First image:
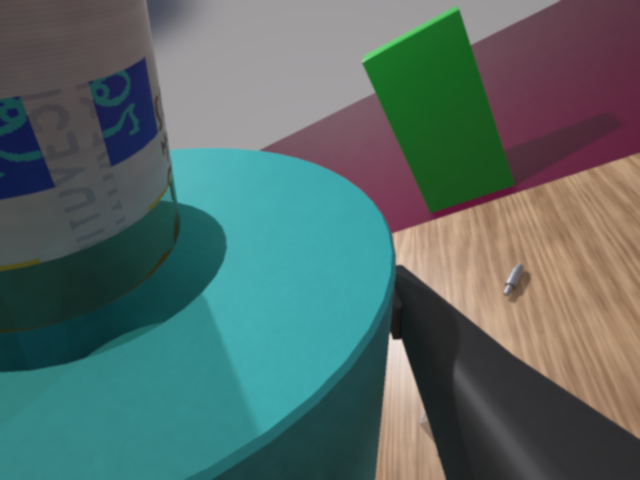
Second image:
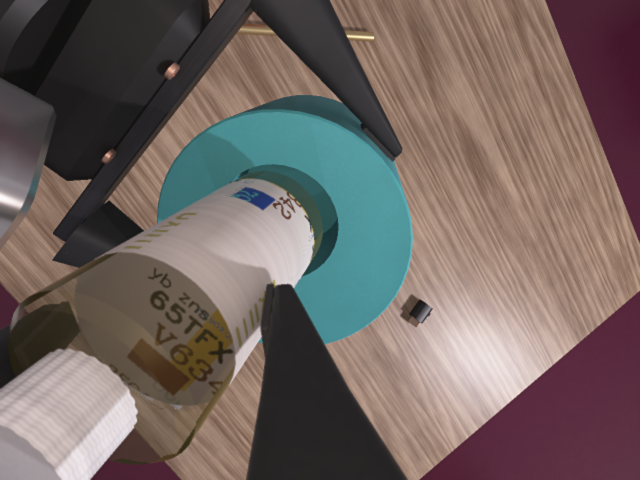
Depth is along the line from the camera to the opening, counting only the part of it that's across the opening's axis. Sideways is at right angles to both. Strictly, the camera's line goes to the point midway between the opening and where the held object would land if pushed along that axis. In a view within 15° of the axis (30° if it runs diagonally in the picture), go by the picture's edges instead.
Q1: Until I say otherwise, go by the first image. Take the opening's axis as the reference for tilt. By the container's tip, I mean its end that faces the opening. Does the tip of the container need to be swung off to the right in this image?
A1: Yes.
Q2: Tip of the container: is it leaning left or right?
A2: Left.
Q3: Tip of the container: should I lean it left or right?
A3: Right.
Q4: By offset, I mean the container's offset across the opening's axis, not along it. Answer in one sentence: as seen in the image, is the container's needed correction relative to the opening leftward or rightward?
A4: Its needed correction is rightward.
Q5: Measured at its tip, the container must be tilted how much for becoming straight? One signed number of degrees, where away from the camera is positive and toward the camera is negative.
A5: -10°
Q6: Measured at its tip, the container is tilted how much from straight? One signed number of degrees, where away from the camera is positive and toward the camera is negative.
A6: +10°
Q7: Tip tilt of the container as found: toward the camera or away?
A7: As found, the tip is tilted 10° away from the camera.
